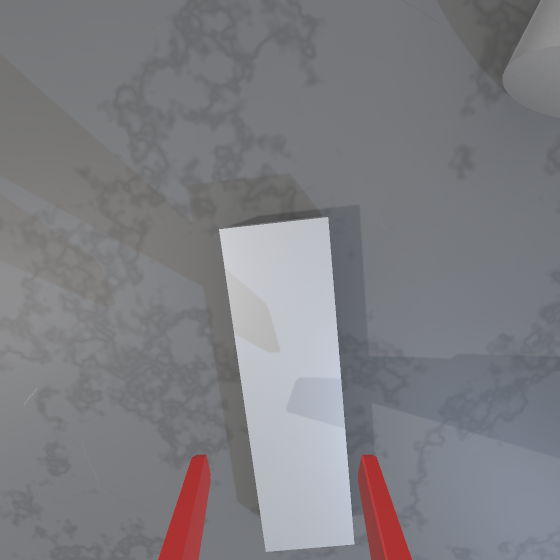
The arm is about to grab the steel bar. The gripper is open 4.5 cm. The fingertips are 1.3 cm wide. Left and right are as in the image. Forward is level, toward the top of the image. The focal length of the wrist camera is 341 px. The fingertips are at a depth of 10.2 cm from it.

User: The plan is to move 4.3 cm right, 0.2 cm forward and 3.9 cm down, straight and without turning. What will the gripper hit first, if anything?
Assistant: The steel bar

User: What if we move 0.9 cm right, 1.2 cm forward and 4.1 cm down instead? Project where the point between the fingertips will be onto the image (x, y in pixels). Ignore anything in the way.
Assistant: (304, 366)

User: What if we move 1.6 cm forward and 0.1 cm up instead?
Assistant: (284, 418)
